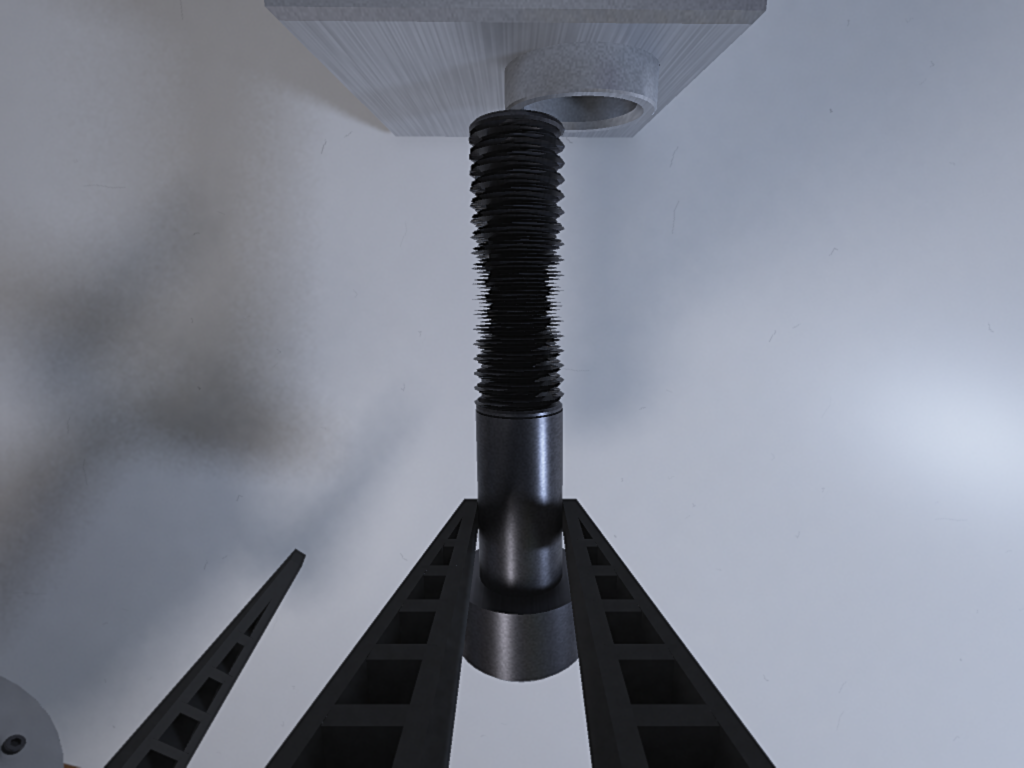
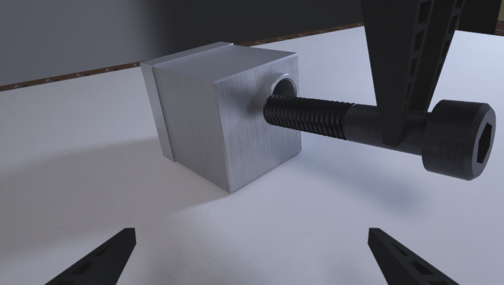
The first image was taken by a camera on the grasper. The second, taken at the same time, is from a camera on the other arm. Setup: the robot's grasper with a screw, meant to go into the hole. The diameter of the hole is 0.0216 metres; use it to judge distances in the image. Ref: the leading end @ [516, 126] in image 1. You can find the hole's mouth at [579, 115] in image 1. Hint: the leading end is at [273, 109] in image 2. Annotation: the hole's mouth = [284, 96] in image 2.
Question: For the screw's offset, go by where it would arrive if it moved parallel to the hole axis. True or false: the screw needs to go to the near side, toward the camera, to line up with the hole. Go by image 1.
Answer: True
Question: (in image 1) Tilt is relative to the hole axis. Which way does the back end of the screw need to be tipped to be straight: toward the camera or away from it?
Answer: The back end needs to be tipped away from the camera.
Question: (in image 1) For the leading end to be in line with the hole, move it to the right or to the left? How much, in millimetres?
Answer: Right, 12.5 mm
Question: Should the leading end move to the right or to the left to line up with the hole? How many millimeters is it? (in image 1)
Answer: Right, 12.5 mm
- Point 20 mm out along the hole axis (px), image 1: [576, 223]
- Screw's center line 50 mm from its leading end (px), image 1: [518, 370]
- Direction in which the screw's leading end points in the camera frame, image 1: [-0.01, -0.99, -0.15]
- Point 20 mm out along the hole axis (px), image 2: [309, 102]
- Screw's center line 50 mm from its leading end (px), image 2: [340, 120]
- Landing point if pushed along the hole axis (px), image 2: [272, 109]
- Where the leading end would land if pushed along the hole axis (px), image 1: [516, 121]
